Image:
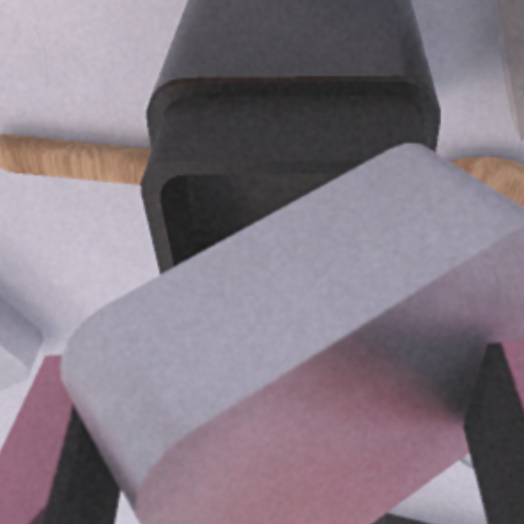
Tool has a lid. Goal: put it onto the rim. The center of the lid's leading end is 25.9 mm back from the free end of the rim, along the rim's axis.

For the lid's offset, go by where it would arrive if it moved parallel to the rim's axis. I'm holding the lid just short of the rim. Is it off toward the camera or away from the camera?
It's off toward the camera.

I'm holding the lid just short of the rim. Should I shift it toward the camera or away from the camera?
I should shift it away from the camera.

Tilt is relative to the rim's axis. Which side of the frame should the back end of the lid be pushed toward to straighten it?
Left

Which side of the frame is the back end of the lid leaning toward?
Right

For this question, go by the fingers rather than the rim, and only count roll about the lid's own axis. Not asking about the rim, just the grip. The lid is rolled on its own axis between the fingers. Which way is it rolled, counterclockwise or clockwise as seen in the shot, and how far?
Counterclockwise, 9°

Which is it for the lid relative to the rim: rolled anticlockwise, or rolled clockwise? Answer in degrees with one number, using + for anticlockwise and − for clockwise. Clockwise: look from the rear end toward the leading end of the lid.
9

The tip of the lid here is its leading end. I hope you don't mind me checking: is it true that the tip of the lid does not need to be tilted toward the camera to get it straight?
No

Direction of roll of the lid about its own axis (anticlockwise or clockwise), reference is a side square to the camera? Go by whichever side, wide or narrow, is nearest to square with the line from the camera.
Clockwise

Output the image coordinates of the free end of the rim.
(291,257)

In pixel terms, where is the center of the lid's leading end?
(285,343)

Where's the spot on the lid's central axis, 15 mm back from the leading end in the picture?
(359,423)

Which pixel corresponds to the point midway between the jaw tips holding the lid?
(295,392)

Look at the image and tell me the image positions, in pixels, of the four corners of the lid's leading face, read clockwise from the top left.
(31,343), (440,119), (432,343), (163,519)

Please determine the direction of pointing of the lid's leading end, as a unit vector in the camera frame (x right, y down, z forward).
[-0.55, -0.62, 0.56]

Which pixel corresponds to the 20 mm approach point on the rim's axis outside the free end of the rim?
(287,348)

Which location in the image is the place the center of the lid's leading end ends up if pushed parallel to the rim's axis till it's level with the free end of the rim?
(291,219)

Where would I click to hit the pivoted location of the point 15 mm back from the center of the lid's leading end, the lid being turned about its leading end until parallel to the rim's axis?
(280,443)

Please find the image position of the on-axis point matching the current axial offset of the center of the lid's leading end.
(285,380)
